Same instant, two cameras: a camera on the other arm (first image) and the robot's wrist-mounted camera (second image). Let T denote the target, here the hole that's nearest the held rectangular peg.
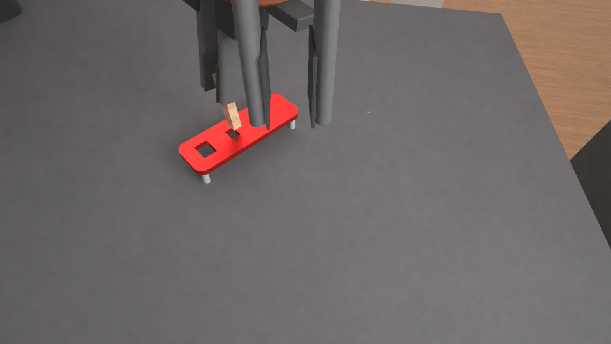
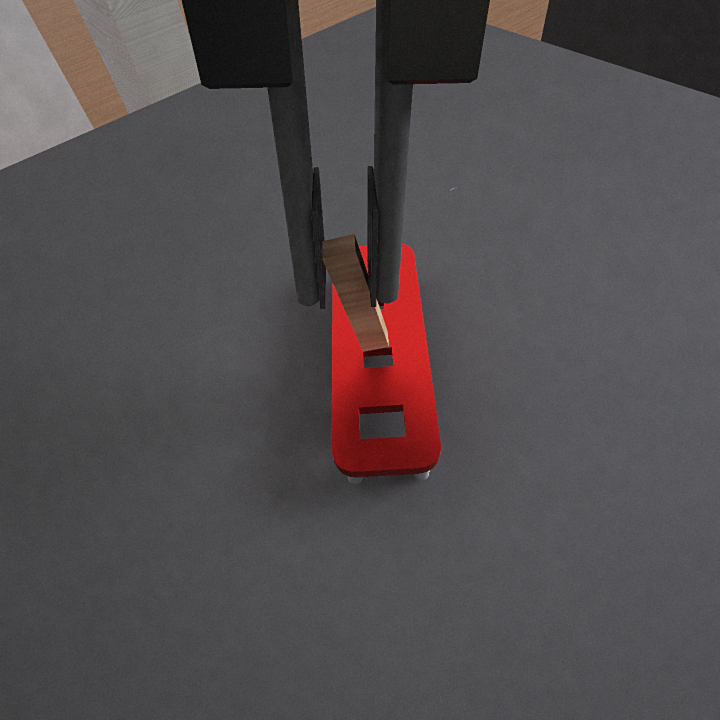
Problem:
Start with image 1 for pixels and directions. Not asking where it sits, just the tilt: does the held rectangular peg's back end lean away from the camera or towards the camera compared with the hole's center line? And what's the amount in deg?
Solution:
8° away
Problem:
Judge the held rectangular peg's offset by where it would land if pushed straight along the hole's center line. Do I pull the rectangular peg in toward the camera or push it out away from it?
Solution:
Pull it in toward the camera, 2 mm.
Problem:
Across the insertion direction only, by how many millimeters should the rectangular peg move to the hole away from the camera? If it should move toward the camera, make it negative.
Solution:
-2 mm
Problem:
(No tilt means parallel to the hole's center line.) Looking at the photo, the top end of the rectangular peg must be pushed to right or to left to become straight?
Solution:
right
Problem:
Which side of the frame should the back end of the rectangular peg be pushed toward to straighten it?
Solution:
Right
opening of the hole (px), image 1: (232, 133)
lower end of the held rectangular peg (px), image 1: (234, 125)
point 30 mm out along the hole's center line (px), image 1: (227, 102)
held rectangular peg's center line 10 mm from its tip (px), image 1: (231, 115)
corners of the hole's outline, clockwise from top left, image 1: (224, 131), (232, 127), (240, 134), (232, 139)
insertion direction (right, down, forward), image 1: [-0.03, 0.62, 0.78]
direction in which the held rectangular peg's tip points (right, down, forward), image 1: [0.10, 0.70, 0.70]
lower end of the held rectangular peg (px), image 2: (375, 341)
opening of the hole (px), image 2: (377, 357)
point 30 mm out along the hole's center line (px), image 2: (372, 297)
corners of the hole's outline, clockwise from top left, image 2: (362, 349), (391, 347), (393, 365), (363, 368)
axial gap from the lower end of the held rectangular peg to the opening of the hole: 5 mm
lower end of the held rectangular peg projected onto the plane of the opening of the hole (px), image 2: (376, 350)
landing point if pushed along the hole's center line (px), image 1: (235, 131)
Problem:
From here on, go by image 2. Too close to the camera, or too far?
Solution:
Too far.
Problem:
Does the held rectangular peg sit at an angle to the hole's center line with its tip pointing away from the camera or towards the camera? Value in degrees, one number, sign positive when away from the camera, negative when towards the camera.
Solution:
+1
